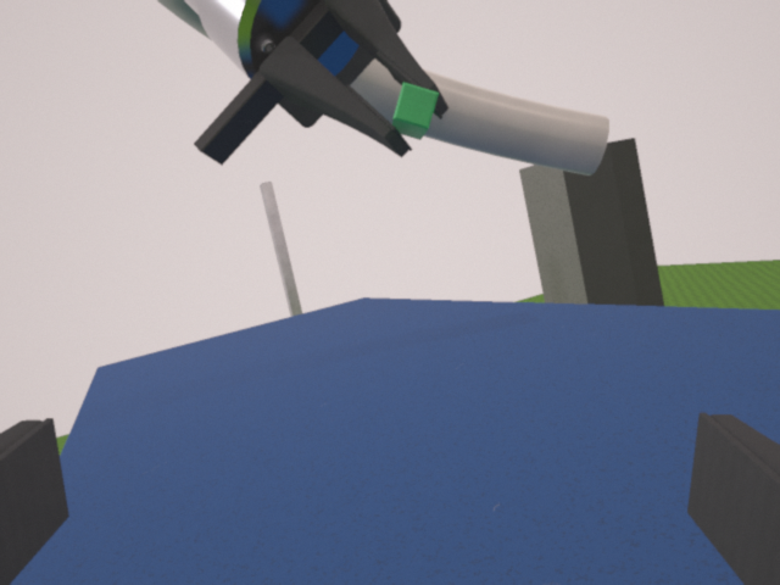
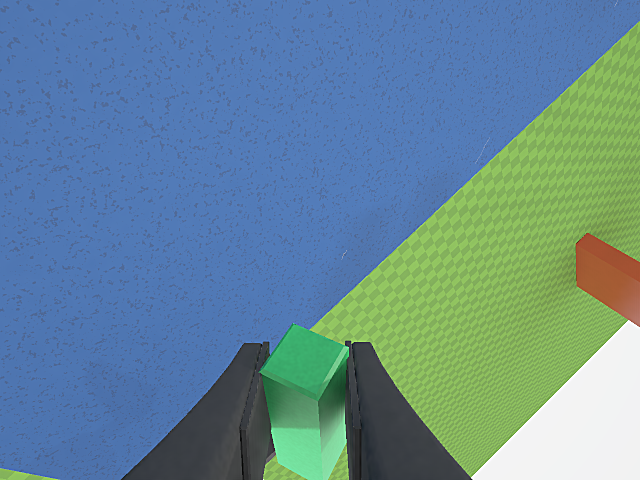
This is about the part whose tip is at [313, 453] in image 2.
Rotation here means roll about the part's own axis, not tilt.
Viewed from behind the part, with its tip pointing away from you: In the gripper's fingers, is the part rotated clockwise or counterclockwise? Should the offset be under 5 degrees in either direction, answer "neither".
Clockwise

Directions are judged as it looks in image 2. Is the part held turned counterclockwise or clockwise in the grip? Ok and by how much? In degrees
28 degrees clockwise

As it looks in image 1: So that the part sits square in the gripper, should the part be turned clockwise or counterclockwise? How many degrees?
28 degrees clockwise

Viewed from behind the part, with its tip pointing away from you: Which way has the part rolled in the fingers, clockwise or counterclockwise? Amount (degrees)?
28 degrees clockwise
